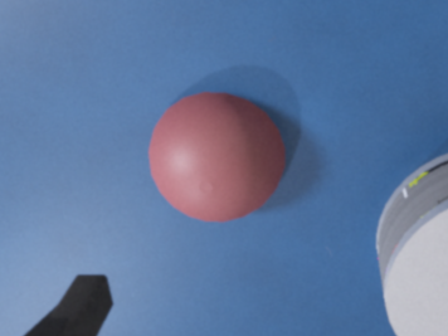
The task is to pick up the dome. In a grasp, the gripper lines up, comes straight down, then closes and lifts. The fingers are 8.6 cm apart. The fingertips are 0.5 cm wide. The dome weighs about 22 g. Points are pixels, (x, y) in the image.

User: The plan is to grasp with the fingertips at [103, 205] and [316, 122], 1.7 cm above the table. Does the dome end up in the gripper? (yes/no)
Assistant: no
